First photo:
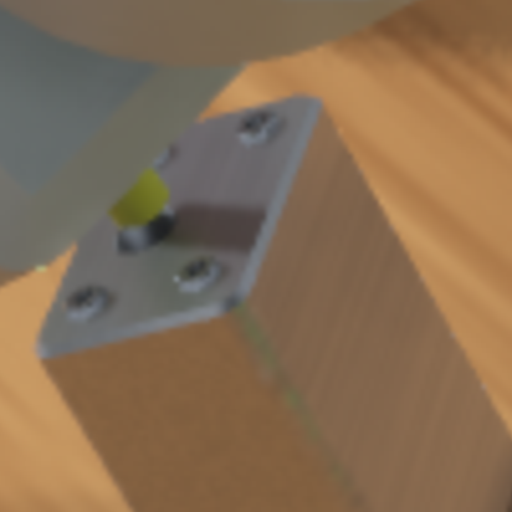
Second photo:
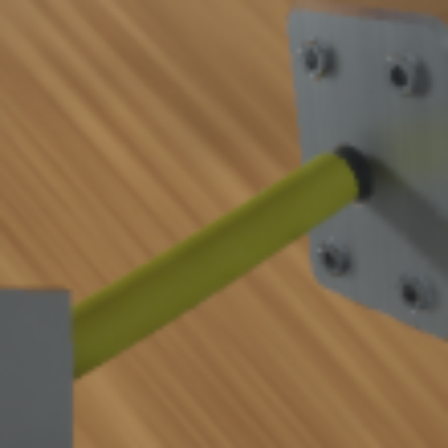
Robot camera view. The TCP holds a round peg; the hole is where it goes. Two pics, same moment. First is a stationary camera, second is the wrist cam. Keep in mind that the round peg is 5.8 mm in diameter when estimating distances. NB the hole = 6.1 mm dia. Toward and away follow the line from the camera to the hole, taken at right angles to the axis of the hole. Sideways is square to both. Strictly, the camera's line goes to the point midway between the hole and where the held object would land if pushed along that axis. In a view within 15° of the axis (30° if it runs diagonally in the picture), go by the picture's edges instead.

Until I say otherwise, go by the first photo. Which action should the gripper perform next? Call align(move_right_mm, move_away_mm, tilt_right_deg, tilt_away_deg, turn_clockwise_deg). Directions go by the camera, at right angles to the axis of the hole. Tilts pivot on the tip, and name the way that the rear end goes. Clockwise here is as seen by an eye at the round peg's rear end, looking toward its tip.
align(-0.9, -0.3, 5, 8, 0)
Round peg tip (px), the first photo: [141, 205]
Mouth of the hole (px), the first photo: [145, 231]
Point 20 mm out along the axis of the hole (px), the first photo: [48, 69]
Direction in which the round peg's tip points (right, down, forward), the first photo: [0.38, 0.71, 0.60]
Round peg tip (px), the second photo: [336, 177]
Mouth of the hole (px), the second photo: [350, 175]
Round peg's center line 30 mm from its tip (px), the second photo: [89, 333]
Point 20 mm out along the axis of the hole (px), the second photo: [193, 243]
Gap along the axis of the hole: 2.5 mm
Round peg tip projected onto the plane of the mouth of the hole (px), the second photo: [354, 169]
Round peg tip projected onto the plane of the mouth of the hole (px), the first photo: [152, 225]
